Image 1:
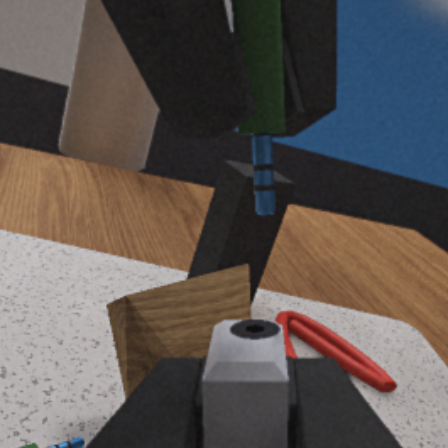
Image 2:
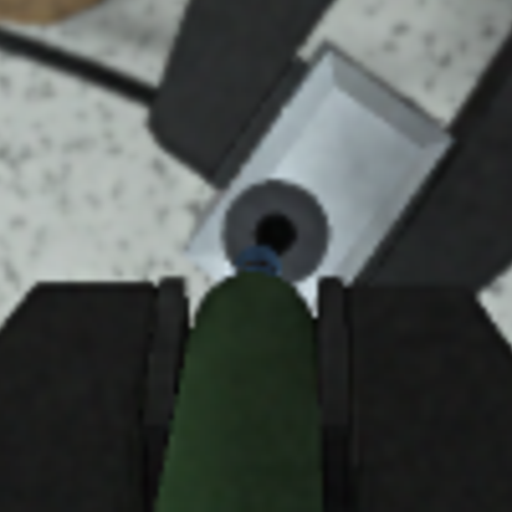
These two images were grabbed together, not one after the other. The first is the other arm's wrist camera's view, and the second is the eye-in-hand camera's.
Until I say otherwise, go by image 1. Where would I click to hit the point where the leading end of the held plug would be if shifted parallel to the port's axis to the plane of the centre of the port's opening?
(265, 330)
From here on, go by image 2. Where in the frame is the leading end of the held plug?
(258, 266)
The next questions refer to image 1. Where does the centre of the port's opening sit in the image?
(254, 329)
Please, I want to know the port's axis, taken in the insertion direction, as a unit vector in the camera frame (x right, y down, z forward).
[0.00, 0.98, 0.22]
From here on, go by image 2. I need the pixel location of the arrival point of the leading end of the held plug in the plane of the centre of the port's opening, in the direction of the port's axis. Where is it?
(262, 213)
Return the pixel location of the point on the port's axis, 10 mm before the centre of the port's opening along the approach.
(274, 258)
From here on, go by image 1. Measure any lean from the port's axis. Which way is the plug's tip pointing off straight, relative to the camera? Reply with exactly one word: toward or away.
toward
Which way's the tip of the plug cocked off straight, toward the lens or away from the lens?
Toward
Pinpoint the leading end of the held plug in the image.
(265, 214)
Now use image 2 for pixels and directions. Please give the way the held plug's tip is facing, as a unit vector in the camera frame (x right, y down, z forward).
[-0.01, -0.07, 1.00]
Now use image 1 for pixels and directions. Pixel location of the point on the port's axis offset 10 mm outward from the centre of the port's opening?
(254, 277)
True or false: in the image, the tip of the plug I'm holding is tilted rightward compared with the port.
True
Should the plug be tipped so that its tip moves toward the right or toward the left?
Its tip should move toward the left.
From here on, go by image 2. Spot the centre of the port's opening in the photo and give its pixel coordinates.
(275, 234)
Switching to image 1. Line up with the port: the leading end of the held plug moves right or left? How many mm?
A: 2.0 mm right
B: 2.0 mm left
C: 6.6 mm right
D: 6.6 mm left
B
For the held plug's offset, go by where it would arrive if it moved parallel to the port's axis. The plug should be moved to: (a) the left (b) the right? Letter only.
a
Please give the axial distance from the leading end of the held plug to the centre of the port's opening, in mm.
21.8
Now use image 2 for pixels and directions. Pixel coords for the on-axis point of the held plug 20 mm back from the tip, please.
(250, 367)
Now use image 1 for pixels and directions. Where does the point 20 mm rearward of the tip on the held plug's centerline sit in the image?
(260, 97)
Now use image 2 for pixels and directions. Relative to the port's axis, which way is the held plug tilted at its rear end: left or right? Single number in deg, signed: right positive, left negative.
0
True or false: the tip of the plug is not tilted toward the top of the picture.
False
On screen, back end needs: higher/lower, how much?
Higher, 5°
